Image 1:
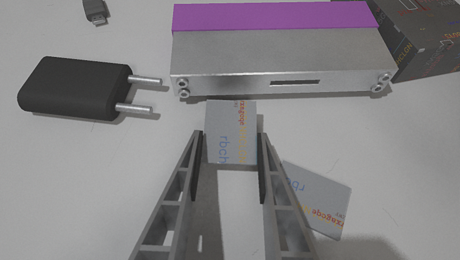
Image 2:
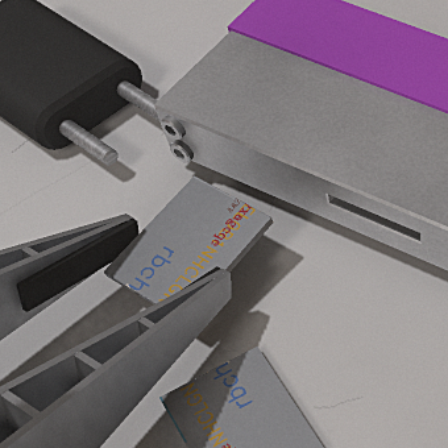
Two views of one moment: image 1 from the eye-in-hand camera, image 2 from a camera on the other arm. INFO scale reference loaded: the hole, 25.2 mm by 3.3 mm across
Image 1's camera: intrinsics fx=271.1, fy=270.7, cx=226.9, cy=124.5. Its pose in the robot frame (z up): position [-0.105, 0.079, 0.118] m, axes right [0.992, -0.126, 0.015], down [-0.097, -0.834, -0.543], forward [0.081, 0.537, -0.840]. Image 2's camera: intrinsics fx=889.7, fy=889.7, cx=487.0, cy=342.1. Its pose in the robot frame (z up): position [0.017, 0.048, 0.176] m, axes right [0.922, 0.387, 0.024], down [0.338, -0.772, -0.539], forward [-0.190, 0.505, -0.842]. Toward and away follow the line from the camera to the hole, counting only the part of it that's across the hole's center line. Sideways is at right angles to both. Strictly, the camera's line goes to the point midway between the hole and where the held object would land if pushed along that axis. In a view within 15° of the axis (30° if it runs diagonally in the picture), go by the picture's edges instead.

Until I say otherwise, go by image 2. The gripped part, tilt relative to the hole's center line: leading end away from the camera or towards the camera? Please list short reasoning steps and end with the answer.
If it were straight, the gripped part would be seen about 63° from end-on
It's seen about 71° from end-on
Its back end leans 71 - 63 = 8° away from the camera, so its leading end points towards the camera
So: towards

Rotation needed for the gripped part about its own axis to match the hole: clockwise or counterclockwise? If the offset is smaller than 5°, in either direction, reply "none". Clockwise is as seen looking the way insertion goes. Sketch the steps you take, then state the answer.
Across its leading end, its midline runs from x=195, y=178 to x=272, y=219
Matched to the hole, that would run from x=195, y=177 to x=272, y=219
So it's rolled about 1° counterclockwise
So: none
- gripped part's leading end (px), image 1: x=231, y=101
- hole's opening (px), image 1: x=295, y=82
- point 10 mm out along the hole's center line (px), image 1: x=298, y=98
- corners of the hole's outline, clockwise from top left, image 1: x=271, y=81, x=320, y=80, x=318, y=84, x=270, y=85
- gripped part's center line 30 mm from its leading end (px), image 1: x=229, y=160
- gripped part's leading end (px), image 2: x=233, y=198
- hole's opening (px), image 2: x=373, y=218
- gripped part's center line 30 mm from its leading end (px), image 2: x=149, y=290
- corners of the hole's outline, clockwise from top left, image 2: x=327, y=194, x=419, y=233, x=419, y=242, x=328, y=203
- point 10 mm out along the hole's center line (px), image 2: x=350, y=247
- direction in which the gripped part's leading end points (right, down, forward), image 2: [0.53, -0.76, 0.37]
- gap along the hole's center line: 9.9 mm
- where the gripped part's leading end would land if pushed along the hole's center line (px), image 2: x=257, y=171
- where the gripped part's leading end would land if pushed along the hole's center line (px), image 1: x=230, y=85
